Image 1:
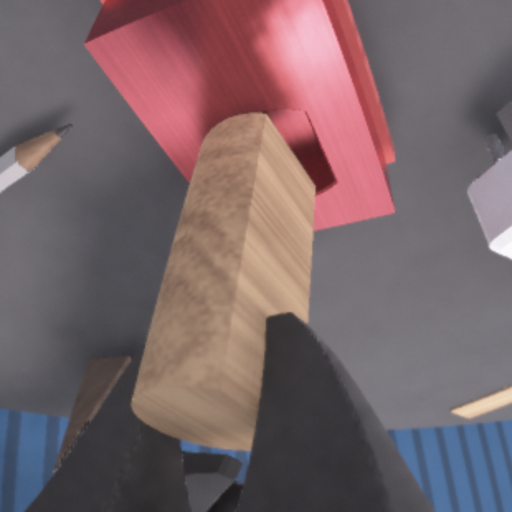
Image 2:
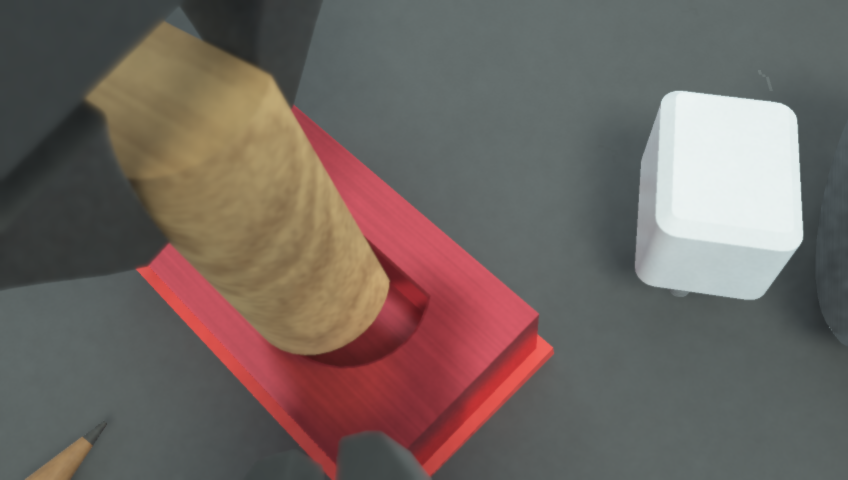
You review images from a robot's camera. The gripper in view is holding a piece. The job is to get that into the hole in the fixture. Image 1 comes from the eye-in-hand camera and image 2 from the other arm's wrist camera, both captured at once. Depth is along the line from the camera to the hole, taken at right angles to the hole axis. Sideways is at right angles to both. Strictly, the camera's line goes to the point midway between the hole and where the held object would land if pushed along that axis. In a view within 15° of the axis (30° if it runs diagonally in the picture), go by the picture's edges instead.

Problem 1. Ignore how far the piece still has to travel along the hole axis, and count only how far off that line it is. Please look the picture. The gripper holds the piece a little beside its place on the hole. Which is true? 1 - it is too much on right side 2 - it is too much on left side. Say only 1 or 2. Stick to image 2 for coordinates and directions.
2

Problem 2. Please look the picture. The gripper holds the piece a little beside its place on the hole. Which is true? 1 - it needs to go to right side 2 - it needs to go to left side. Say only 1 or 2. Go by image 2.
1

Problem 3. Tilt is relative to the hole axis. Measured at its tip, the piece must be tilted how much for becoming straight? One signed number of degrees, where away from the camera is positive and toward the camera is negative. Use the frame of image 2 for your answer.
+6°

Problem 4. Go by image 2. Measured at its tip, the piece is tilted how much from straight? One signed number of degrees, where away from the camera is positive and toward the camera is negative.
-6°

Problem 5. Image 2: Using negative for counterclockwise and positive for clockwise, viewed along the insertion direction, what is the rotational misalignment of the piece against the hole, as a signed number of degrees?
-9°

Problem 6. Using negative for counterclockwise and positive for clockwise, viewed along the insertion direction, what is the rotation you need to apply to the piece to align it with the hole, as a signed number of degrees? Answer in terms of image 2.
+9°

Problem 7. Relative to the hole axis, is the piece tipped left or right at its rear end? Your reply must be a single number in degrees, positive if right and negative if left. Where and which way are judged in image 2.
-5
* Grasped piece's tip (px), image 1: (261, 163)
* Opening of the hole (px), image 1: (283, 159)
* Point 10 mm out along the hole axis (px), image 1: (283, 193)
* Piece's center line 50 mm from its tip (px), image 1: (228, 365)
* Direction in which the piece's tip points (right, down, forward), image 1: [0.09, -0.72, 0.68]
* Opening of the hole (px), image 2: (349, 289)
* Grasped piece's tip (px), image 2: (318, 285)
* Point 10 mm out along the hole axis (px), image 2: (339, 268)
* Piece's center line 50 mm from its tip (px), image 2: (204, 133)
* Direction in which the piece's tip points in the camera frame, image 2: [0.22, 0.48, 0.85]
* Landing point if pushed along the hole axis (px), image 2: (321, 291)
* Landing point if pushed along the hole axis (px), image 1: (261, 153)

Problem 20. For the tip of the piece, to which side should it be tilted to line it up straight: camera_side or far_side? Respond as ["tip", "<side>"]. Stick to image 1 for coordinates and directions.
["tip", "camera_side"]

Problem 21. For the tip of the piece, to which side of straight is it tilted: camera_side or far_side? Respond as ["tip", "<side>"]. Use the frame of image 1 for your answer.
["tip", "far_side"]
